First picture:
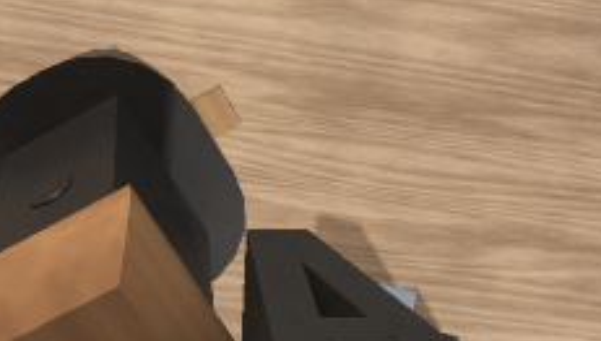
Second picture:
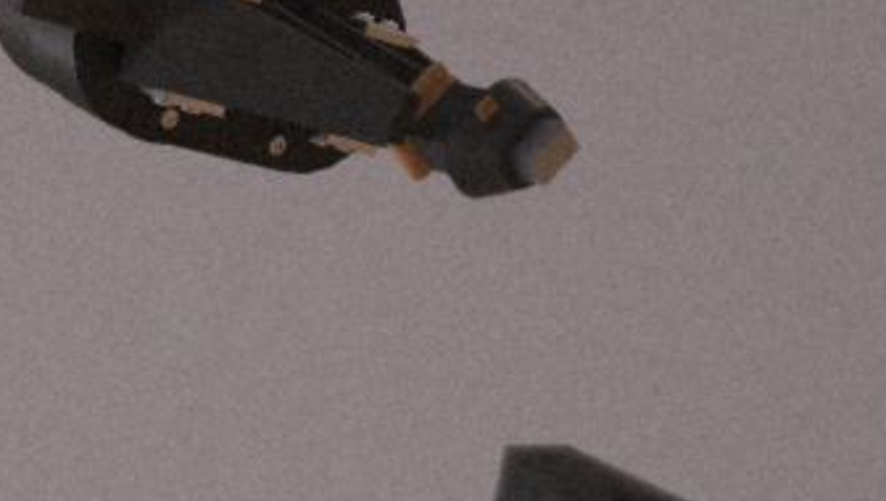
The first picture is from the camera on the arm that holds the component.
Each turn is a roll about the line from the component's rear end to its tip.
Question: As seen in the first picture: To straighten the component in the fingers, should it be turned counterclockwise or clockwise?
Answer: Clockwise
